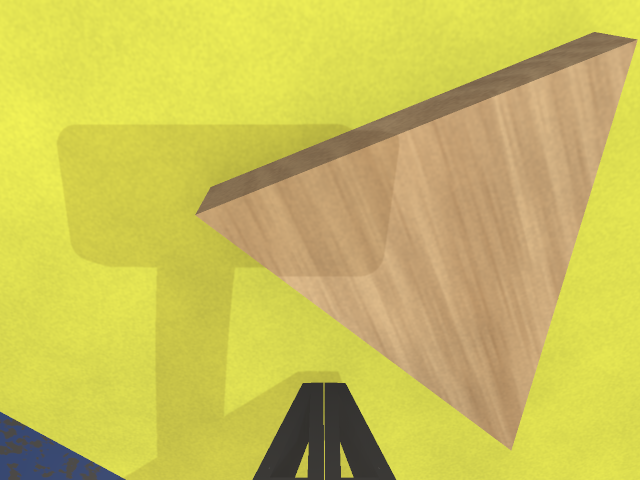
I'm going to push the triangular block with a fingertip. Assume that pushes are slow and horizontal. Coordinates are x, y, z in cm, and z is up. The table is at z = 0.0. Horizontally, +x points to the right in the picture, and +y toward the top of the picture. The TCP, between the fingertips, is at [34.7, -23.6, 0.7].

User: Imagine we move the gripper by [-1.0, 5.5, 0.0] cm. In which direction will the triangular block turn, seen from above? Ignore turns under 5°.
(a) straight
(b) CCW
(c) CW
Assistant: c
